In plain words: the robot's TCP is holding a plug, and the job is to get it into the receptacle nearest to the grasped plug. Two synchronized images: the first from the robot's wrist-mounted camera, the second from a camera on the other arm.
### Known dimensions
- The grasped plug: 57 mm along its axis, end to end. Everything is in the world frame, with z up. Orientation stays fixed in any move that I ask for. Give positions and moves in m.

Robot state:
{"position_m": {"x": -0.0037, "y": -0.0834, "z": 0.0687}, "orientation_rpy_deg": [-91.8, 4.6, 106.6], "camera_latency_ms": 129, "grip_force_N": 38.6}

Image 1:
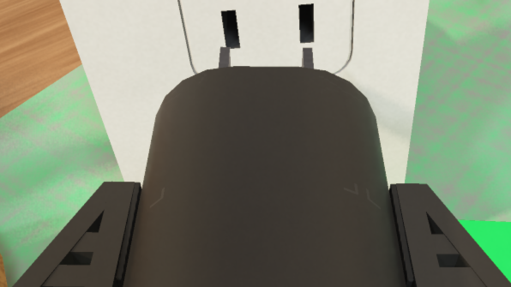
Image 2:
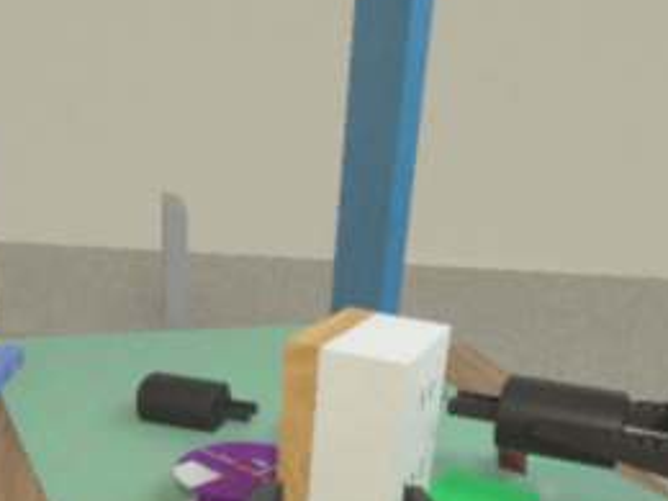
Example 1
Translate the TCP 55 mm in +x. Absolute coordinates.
{"x": 0.0513, "y": -0.0834, "z": 0.0687}

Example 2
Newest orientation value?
[-91.8, 4.6, 106.6]
